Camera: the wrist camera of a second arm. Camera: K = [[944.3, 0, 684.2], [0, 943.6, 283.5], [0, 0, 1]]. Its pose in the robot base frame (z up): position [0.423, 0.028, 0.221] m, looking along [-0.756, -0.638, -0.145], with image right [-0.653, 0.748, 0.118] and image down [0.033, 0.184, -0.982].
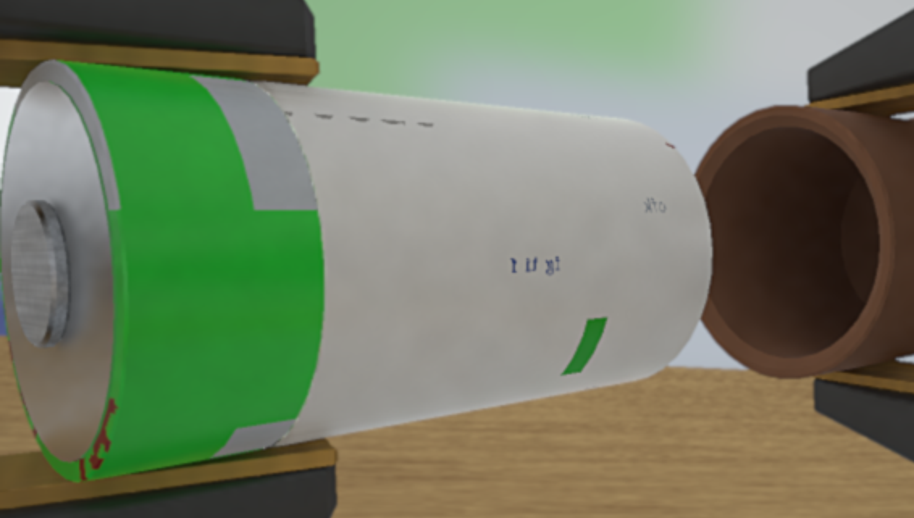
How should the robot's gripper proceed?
Tilt the held battery's tail end 3 deg away from the camera, pivoting on its tip. Move the held battery 3.9 mm towards the camera. Then push it straight in.
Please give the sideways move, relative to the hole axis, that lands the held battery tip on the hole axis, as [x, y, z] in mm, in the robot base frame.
[0.3, 3.8, 0.9]
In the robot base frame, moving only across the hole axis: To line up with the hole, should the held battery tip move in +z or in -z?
+z
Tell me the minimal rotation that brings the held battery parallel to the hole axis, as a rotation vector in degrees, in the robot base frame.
[0, 1, -3]
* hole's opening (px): (775, 243)
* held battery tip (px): (614, 251)
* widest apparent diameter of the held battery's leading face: 262 px
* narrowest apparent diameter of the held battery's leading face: 180 px
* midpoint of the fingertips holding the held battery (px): (315, 262)
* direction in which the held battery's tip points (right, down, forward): [0.67, -0.05, 0.74]
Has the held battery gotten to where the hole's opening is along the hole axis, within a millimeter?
no
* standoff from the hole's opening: 26.9 mm
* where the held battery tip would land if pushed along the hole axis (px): (754, 245)
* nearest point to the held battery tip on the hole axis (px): (635, 248)
